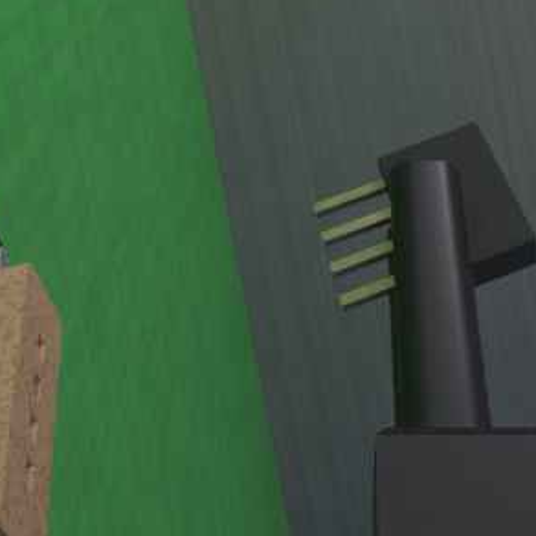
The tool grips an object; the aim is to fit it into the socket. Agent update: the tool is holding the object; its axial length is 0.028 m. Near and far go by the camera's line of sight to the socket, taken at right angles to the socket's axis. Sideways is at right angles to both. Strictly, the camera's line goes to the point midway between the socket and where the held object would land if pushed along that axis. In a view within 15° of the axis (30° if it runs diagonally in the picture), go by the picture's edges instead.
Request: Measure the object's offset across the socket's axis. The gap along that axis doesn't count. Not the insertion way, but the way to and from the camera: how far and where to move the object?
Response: 5.9 mm closer to the camera
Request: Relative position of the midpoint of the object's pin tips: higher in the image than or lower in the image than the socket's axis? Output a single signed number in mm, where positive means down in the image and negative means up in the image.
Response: -9.3
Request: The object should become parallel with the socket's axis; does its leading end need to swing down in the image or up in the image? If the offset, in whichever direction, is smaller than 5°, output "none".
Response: up
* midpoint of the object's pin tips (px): [327, 255]
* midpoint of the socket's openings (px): [35, 406]
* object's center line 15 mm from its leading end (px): [423, 219]
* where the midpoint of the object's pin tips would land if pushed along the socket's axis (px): [43, 325]
